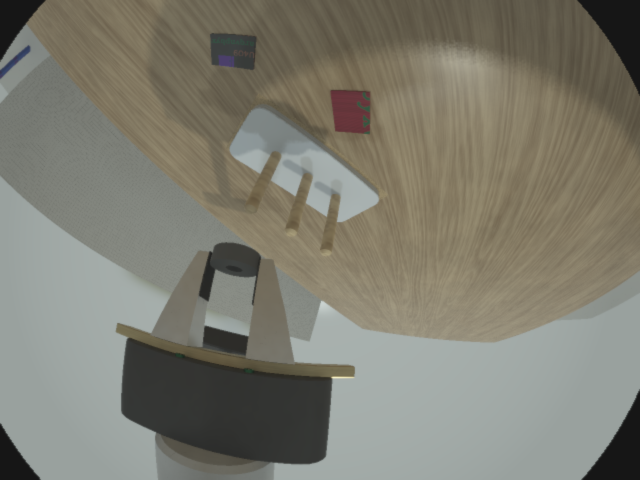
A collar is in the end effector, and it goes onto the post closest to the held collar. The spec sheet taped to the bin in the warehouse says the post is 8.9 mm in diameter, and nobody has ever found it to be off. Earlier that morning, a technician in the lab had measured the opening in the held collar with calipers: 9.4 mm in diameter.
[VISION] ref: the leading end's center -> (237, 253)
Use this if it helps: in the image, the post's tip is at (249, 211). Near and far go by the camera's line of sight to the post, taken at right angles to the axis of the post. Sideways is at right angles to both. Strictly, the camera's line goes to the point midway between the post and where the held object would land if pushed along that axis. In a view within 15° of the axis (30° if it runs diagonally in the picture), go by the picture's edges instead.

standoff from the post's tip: 29.1 mm
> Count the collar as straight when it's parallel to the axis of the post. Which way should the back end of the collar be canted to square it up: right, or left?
It should be canted left.
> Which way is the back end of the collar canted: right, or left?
It's canted right.
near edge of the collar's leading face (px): (241, 244)
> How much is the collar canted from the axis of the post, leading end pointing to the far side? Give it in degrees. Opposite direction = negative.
0
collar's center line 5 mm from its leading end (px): (235, 261)
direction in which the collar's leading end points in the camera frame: [0.07, -0.89, 0.46]
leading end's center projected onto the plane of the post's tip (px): (254, 212)
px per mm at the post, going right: 1.6
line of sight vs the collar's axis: 68 degrees
